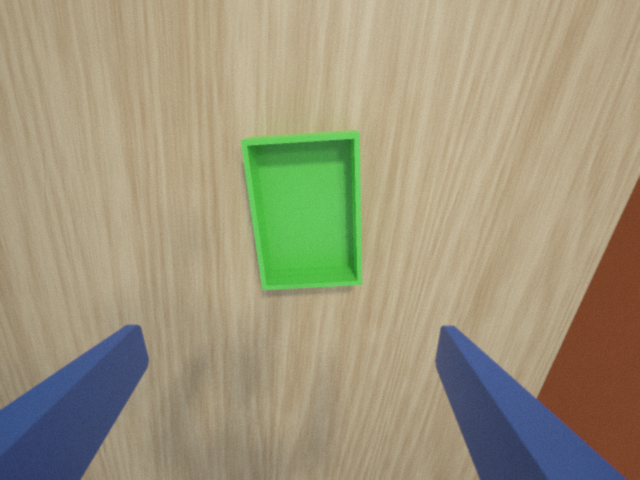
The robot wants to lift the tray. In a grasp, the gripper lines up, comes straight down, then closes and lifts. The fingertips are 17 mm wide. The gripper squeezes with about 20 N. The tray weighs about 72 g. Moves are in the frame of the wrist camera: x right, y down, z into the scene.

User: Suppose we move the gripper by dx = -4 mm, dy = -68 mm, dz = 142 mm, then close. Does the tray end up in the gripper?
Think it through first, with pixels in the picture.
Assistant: Open fingertips: (238, 197) and (365, 197)
Their height above the table: 28 mm
Way in: clear.
The fingers overlap it by 6 mm from their tips.
Width at the pads: 85 mm
Once gripped, the pads press on it head-on.
Weight: about 72 g
Center of mass: (307, 210), 16 mm horizontally from the middle of where it's gripped
The pads can hold that.
Answer: Yes
